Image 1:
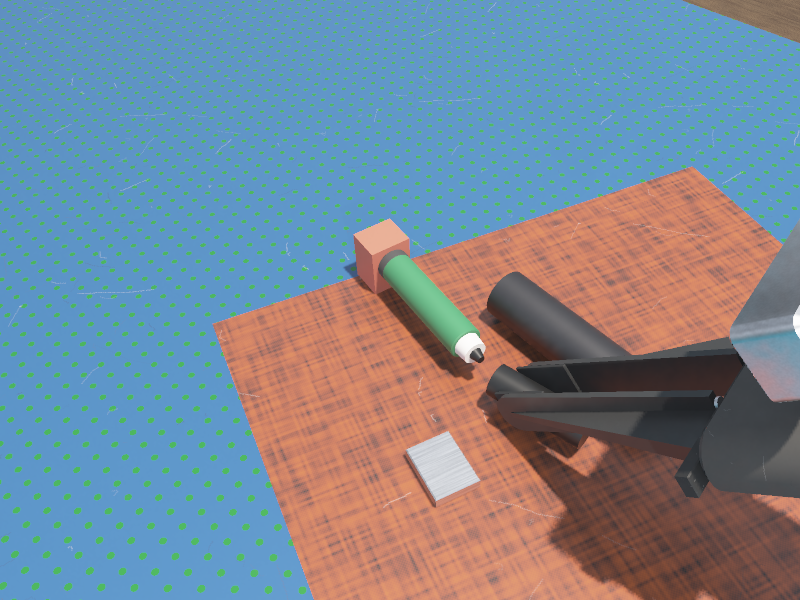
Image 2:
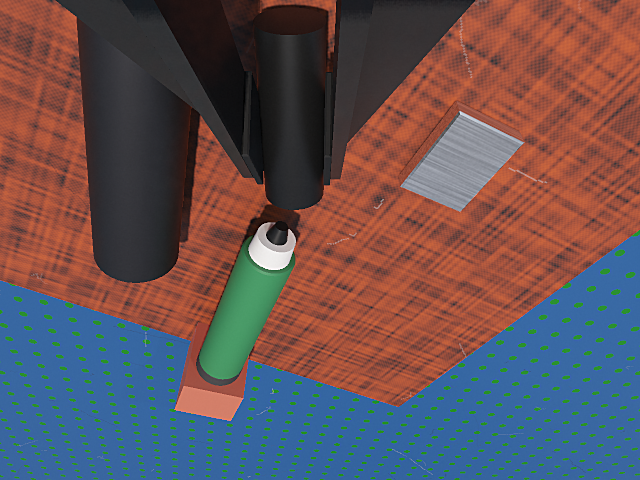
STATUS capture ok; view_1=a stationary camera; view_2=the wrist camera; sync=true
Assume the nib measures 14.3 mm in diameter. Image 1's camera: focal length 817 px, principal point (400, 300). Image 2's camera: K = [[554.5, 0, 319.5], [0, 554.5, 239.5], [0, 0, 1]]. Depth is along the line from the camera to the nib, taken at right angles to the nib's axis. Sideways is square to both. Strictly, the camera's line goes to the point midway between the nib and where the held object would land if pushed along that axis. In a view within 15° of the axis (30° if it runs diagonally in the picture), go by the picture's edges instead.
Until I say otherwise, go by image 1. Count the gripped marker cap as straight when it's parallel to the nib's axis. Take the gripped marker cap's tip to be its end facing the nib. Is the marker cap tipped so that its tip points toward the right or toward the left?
Its tip points toward the left.

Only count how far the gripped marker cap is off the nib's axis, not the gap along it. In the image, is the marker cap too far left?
Yes

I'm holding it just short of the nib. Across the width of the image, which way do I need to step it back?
To the right.

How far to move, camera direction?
3 mm toward the camera.

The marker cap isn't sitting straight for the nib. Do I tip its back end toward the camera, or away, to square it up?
Toward
